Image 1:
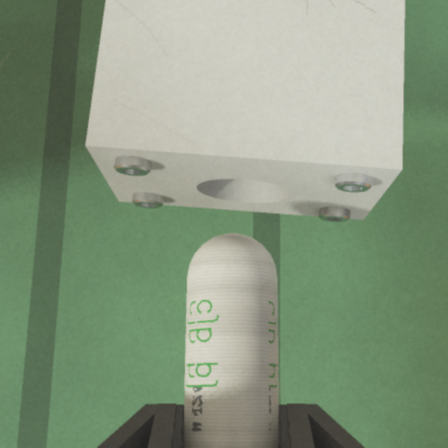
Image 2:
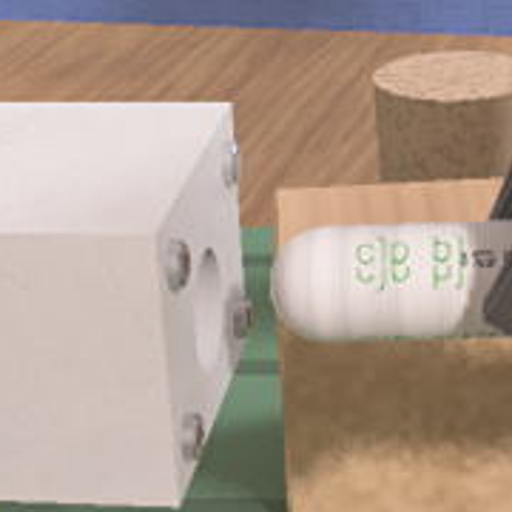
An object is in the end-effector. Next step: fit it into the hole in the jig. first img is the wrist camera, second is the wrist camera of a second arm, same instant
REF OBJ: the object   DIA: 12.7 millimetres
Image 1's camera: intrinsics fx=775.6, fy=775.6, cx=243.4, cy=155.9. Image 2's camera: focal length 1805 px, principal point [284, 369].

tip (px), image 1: [232, 235]
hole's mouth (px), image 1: [243, 191]
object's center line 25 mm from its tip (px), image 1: [231, 419]
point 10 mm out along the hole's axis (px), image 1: [238, 257]
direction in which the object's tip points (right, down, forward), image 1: [0.00, -0.95, 0.30]
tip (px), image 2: [271, 286]
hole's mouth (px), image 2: [208, 311]
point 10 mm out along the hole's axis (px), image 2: [296, 312]
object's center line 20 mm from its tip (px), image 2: [453, 280]
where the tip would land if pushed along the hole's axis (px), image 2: [204, 285]
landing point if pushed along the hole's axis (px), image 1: [236, 184]
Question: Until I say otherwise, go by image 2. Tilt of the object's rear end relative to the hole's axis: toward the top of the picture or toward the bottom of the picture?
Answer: up
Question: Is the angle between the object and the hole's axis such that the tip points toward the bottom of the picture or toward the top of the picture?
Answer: down
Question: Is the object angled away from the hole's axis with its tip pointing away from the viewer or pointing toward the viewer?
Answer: toward
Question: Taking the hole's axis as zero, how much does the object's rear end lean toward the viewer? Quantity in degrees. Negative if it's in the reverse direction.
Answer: -3.4
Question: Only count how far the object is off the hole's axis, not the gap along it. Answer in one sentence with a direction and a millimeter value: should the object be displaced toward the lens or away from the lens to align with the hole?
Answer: It should be displaced 2.5 mm away from the lens.
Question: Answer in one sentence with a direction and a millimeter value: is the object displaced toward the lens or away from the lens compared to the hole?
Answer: It is displaced 2.5 mm toward the lens.
